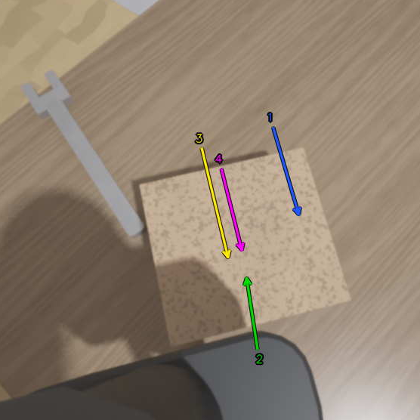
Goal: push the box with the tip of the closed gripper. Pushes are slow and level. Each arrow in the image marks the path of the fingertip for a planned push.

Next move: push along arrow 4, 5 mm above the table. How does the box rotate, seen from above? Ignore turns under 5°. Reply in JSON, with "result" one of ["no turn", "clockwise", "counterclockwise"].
{"result": "no turn"}
